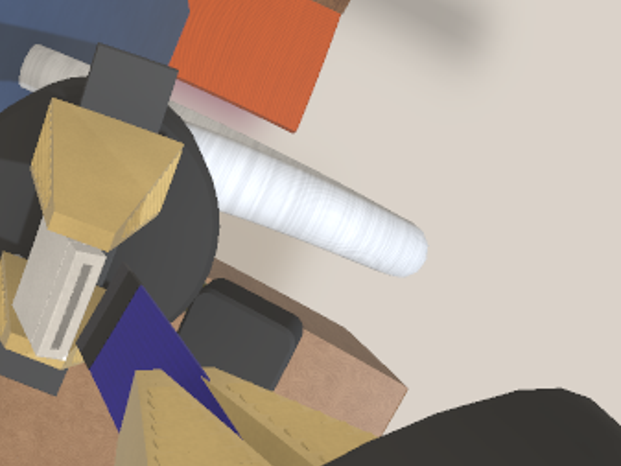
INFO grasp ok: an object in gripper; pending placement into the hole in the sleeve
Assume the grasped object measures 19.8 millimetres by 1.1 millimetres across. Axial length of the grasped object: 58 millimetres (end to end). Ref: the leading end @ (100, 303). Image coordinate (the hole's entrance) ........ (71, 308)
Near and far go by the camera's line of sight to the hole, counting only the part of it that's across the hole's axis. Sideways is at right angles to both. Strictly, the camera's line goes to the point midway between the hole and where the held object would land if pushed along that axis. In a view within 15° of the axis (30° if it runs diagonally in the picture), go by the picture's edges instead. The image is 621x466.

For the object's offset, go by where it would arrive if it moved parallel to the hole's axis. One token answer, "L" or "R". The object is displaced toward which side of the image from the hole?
R

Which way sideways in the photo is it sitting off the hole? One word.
right

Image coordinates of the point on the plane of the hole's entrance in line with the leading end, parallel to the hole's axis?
(88, 286)

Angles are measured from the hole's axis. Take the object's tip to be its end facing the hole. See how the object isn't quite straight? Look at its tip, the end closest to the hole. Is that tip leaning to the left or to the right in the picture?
Right

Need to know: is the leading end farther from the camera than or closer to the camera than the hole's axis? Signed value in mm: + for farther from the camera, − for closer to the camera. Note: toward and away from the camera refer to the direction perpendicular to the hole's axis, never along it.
-2.4

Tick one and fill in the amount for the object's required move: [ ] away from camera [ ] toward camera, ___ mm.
Away from camera, 2.4 mm

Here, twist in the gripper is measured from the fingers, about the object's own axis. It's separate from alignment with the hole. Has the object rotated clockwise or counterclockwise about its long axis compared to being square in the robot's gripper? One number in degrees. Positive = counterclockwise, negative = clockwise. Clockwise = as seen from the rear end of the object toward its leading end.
-21

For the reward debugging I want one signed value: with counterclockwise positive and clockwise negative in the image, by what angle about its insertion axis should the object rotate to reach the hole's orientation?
9°

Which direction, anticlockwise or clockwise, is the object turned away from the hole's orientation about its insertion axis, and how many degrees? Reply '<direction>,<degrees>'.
clockwise,9

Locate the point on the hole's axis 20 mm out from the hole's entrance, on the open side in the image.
(102, 360)

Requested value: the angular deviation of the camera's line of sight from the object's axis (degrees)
34°

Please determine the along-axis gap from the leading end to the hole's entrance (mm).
7.7 mm

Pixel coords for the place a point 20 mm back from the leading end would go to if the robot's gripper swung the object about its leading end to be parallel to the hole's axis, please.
(137, 357)

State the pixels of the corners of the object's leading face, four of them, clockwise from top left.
(122, 261), (126, 263), (79, 344), (75, 342)

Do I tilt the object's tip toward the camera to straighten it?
Yes.

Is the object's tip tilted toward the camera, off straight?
No.
